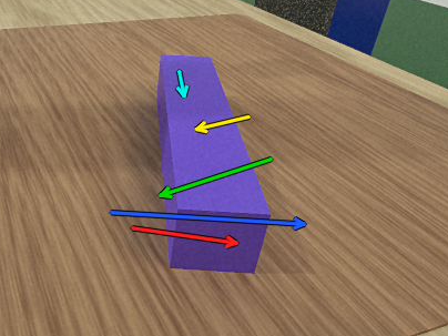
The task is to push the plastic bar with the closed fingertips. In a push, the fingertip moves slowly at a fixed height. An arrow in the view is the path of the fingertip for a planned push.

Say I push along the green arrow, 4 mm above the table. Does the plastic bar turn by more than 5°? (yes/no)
yes
